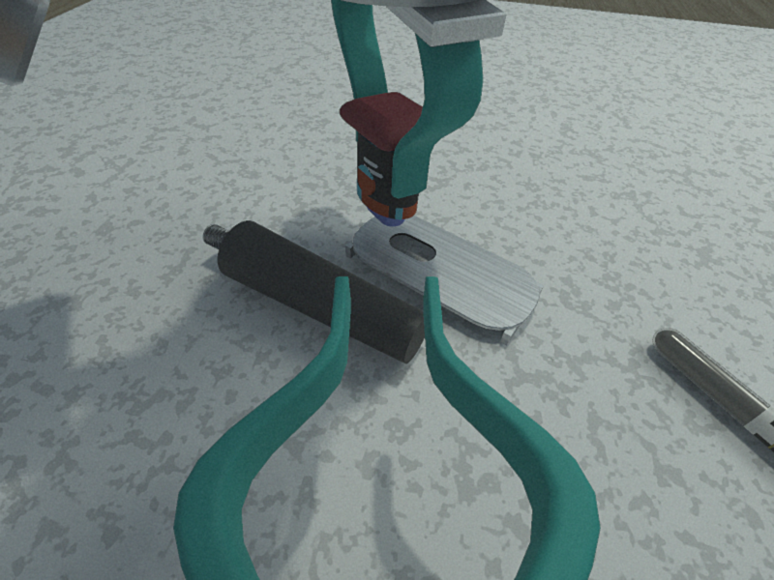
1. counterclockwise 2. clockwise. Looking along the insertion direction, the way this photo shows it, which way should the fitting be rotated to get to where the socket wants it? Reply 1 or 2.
1

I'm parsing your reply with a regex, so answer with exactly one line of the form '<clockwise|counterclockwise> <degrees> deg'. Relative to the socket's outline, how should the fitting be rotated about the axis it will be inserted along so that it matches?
counterclockwise 21 deg

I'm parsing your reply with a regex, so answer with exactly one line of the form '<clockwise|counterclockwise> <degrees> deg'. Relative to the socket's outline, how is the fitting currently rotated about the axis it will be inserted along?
clockwise 21 deg

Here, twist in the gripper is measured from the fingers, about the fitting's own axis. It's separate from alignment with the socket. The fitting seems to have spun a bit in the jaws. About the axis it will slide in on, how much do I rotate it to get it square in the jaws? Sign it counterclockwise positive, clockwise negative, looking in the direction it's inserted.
-10°

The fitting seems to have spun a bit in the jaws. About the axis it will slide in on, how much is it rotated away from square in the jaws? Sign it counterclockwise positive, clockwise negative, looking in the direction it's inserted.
10°

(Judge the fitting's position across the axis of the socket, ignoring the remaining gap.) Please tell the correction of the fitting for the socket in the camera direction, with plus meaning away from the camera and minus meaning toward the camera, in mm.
-8.6 mm

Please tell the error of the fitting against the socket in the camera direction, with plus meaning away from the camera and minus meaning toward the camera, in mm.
+8.6 mm

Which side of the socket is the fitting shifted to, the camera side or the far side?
The far side, 8.6 mm.

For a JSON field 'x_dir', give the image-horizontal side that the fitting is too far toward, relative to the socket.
left

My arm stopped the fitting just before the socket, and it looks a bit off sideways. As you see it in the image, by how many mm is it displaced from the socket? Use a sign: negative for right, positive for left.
+13.9 mm

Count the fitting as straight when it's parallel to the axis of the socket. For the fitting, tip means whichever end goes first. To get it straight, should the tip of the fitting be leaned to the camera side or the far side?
Lean it 4° to the far side.

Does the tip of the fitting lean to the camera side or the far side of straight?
It leans to the camera side, by 4°.
